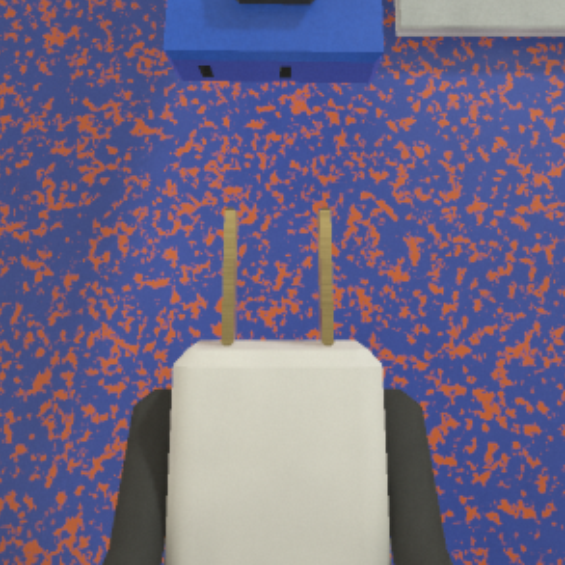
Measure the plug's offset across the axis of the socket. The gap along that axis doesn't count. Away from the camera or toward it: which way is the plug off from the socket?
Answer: toward
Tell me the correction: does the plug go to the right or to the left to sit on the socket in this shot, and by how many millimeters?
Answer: To the left, 5.3 millimeters
